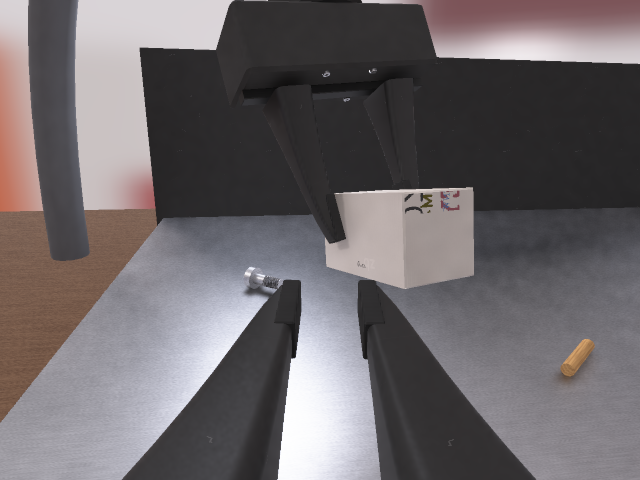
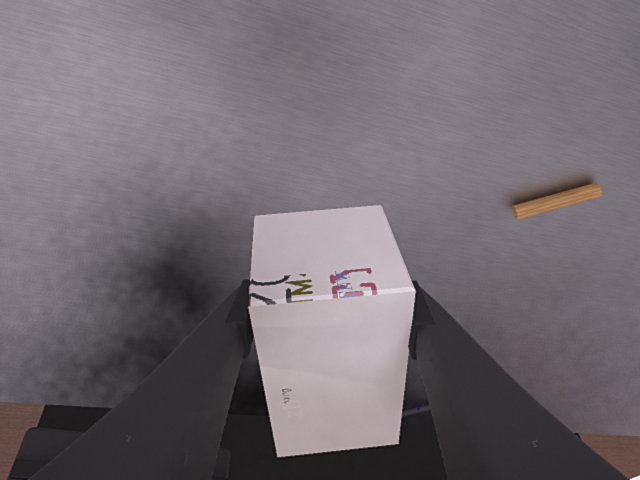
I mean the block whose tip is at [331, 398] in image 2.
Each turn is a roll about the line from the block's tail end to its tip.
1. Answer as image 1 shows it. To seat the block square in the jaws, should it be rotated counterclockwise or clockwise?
Counterclockwise

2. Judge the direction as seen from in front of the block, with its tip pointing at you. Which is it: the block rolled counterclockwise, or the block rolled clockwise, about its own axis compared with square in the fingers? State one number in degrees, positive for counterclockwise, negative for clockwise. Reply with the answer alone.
-6
